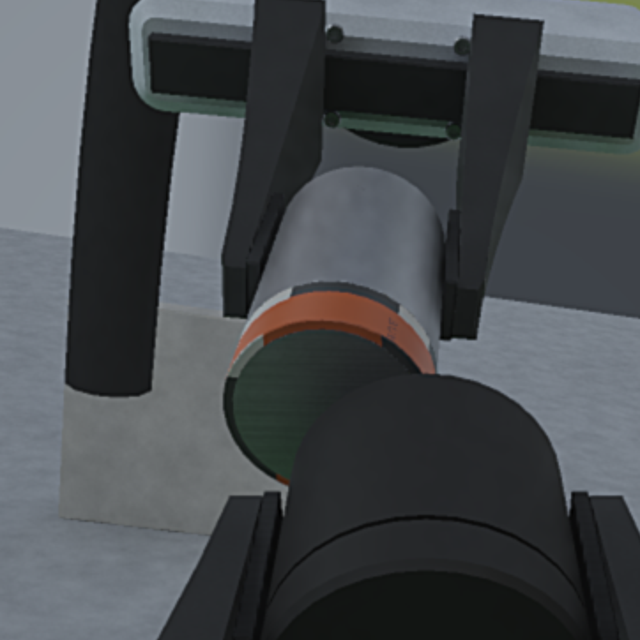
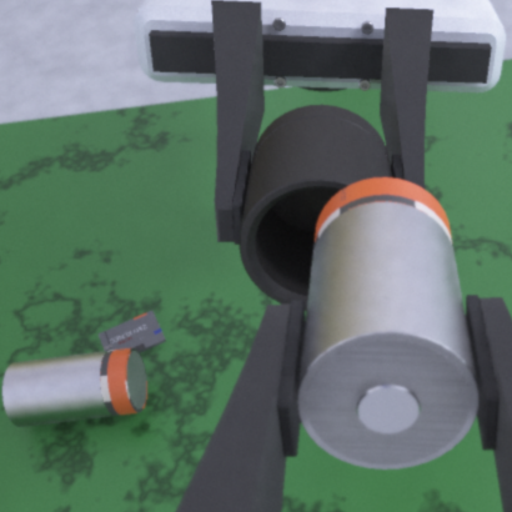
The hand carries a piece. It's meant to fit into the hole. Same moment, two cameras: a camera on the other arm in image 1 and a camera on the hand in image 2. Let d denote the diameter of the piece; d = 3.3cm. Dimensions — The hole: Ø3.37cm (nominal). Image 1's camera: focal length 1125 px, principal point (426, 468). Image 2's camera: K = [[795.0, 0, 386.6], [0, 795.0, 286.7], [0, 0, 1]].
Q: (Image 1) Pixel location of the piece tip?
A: (328, 413)

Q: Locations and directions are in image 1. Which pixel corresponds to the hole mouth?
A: (426, 491)

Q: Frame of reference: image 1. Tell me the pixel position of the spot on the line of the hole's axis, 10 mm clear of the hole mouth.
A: (426, 456)

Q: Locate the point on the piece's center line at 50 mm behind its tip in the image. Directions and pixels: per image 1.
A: (357, 270)

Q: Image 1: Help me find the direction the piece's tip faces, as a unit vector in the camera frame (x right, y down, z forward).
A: [-0.04, 0.59, -0.81]

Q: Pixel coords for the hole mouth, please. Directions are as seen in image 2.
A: (320, 250)

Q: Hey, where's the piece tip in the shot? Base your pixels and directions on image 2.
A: (382, 238)

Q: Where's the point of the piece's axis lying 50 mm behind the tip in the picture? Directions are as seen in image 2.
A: (387, 367)

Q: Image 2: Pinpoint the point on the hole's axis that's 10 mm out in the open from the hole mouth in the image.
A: (320, 272)

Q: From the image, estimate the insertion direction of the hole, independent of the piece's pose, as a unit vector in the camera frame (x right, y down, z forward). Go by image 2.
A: [-0.06, -0.60, 0.80]

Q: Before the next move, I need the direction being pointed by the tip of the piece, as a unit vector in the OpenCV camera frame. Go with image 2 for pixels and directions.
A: [-0.02, -0.55, 0.84]

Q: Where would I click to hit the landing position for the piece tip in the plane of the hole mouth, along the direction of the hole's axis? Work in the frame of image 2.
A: (381, 221)

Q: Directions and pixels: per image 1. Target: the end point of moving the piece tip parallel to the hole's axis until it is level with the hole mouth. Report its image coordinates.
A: (324, 440)

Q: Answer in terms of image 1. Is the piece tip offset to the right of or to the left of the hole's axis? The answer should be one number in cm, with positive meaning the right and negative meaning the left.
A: -1.6

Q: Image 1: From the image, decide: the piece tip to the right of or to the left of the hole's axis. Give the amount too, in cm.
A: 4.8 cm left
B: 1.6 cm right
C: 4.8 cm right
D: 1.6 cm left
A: D

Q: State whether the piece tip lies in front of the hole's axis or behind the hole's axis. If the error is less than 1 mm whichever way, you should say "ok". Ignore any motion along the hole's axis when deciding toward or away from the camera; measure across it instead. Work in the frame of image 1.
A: In front

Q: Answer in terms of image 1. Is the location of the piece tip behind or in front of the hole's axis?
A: In front

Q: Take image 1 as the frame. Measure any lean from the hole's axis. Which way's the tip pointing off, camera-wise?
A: Away from the camera.

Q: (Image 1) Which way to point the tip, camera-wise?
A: Toward the camera.

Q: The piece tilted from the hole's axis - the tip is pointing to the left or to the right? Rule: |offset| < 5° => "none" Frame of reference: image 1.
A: none

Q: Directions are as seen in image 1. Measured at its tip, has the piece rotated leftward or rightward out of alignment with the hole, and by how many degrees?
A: Leftward, 2.1°
